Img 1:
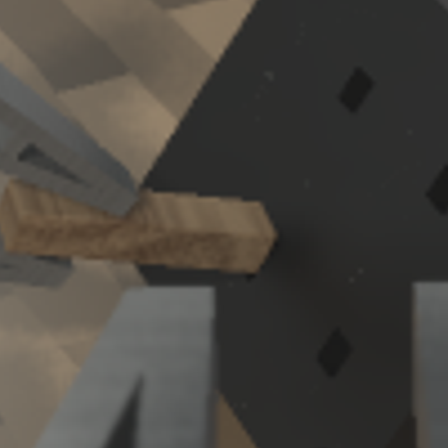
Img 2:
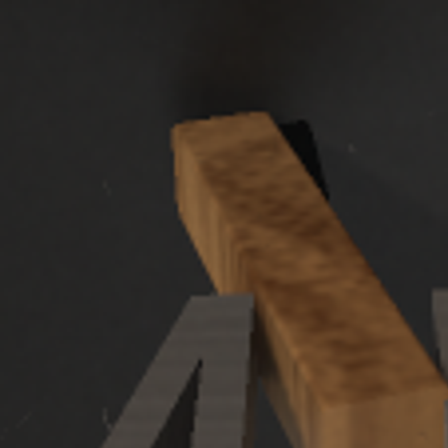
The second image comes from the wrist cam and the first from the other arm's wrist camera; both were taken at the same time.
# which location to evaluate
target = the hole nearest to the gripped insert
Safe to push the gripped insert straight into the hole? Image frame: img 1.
No. Tilt the gripped insert's tail end 14° toward the top of the picture and 6° toward the viewer, pivoting on its tip. Turn it 12° anticlockwise, as seen from its tail end. Move the gripped insert 1.4 mm toward the bottom of the picture and 4.0 mm away from the viewer. Then guide it straight in.
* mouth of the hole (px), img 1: (253, 247)
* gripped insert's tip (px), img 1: (258, 237)
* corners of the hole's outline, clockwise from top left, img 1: (257, 211), (279, 239), (250, 283), (229, 254)
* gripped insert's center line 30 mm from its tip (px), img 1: (59, 219)
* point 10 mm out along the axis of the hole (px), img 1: (198, 226)
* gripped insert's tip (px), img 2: (223, 163)
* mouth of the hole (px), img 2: (270, 174)
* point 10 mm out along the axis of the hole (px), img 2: (271, 243)
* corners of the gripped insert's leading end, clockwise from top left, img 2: (171, 124), (269, 109), (273, 199), (178, 215)
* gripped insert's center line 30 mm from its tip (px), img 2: (347, 381)
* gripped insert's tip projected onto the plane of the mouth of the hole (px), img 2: (224, 144)
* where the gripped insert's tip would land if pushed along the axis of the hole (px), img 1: (273, 243)
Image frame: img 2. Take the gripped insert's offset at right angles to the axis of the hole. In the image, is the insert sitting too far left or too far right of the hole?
Left
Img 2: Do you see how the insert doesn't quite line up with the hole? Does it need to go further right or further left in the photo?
It needs to go further right.
